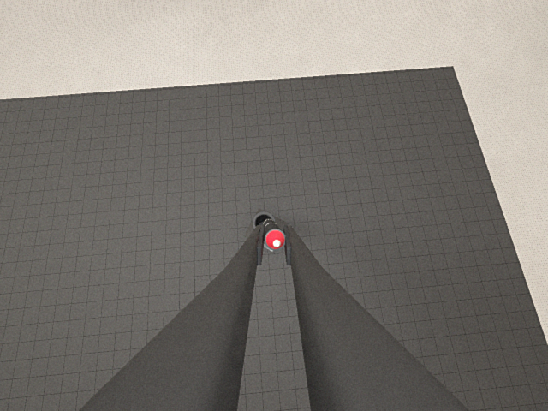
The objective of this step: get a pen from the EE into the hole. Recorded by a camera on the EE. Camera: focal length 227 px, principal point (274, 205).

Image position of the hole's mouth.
(263, 222)

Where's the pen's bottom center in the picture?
(268, 223)

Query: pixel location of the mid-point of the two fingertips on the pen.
(274, 231)

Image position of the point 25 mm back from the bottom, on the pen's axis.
(269, 226)

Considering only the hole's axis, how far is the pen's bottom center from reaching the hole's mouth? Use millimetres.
Hard to tell from nearly end-on: roughly 0 to 14 mm. A look from the side would settle it.

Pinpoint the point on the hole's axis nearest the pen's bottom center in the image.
(263, 222)

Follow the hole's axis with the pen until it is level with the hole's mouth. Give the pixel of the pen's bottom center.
(268, 224)

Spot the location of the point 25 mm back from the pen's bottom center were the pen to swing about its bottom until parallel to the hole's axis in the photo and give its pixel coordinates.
(268, 218)

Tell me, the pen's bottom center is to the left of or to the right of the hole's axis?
Right

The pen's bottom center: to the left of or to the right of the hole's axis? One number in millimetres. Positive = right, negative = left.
4.5

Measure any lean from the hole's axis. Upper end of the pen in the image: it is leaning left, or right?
right

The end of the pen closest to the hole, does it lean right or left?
It leans left.

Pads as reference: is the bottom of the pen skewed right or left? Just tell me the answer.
Left

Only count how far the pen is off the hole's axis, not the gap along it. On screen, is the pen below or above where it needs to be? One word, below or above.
below

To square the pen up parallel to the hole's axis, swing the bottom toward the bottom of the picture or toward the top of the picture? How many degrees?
14.0 degrees down
